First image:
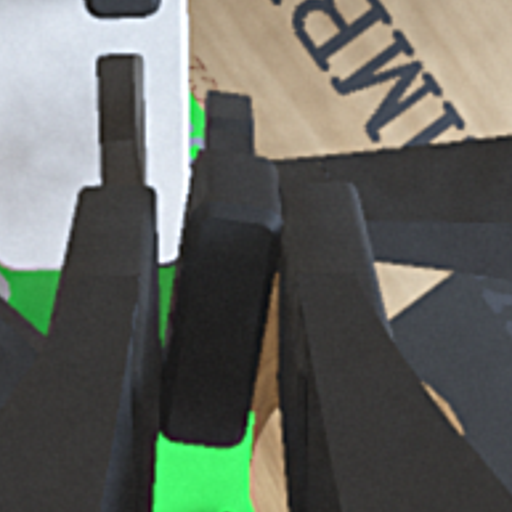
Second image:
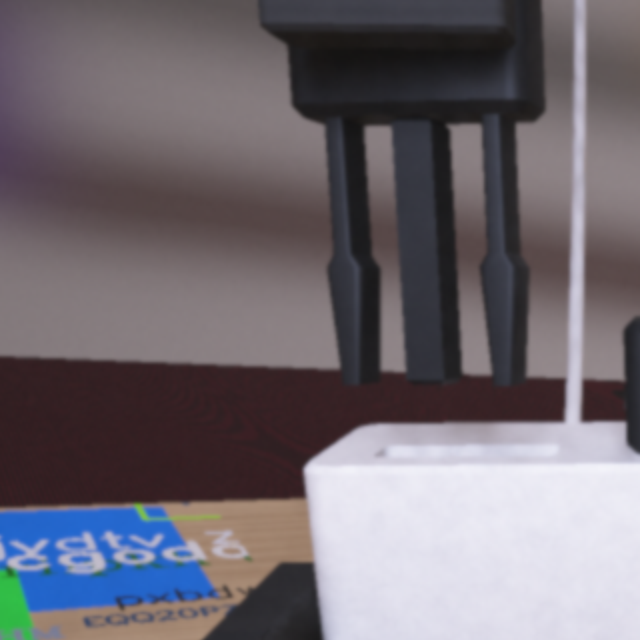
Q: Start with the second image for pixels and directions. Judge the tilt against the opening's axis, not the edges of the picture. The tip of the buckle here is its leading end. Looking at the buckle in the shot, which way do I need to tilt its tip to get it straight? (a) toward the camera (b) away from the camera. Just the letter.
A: b
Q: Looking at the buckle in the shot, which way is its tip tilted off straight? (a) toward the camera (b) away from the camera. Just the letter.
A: a
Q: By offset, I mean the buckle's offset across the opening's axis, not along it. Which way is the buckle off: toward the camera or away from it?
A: Toward the camera, 9.4 mm.
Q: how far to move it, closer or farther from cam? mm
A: farther, 9.4 mm
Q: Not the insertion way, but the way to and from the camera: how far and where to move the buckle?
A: 9.4 mm farther from the camera
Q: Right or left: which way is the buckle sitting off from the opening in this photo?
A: left
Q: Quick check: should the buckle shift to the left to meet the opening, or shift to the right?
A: It should shift to the right.
